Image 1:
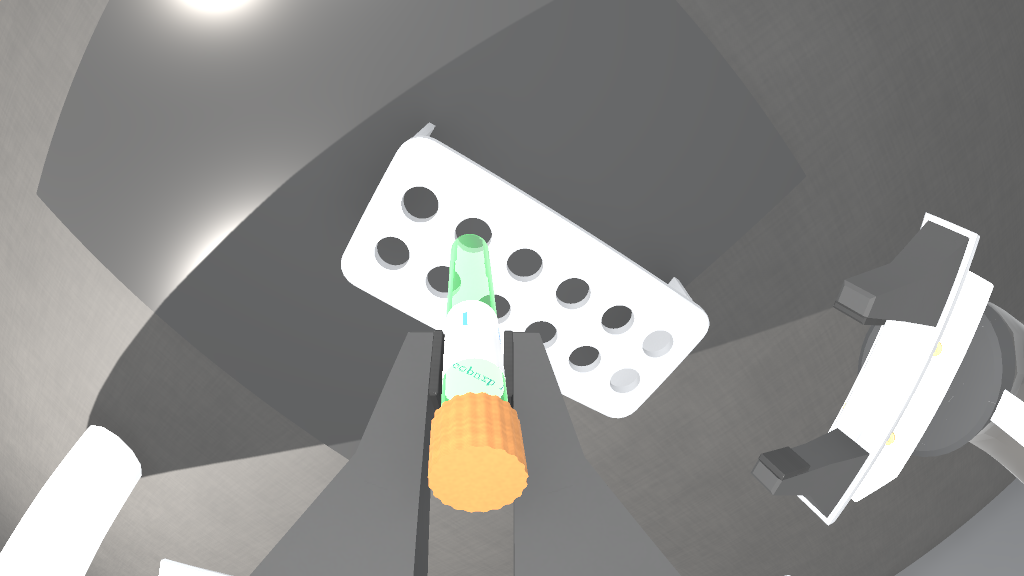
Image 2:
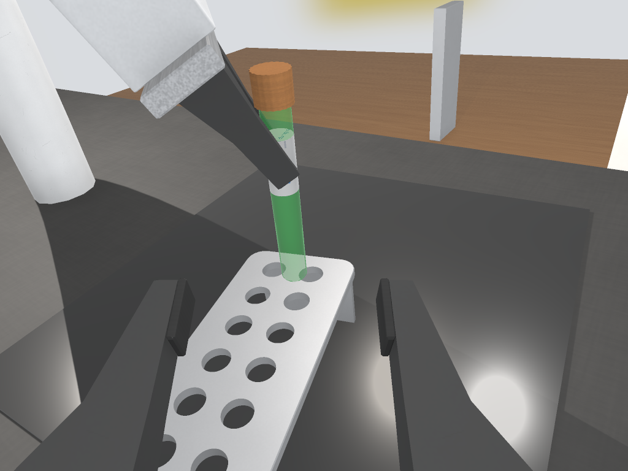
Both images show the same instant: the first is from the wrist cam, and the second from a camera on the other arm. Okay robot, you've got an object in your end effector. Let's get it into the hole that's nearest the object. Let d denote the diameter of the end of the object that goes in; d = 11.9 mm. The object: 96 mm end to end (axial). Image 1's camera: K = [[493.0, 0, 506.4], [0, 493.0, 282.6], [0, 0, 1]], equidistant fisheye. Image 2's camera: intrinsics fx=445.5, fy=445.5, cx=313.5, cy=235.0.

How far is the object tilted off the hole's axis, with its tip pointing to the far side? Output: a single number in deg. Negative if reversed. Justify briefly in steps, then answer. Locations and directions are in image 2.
If it were straight, the object would be seen about 52° from end-on
It's seen about 48° from end-on
Its rear end leans 52 - 48 = 4° to the near side, so its tip points to the far side
Final answer: 4
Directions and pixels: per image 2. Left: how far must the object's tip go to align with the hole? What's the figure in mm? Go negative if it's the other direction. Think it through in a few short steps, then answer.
Tip at (294, 273), hole at (296, 301)
Gap along the axis ≈ 16.9 mm
Pushed straight in, it lands at (299, 300)
Its miss has a component of 2.5 px right
Scale that way ≈ 2.02 px/mm
Offset = 2.5 / 2.02 = 1.2 mm
Final answer: 1.2
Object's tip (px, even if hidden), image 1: (469, 250)
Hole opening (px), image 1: (473, 235)
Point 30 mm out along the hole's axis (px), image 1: (467, 271)
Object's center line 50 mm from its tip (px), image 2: (283, 183)
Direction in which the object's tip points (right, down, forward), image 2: [0.06, 0.79, 0.61]
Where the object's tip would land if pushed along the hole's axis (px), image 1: (473, 232)
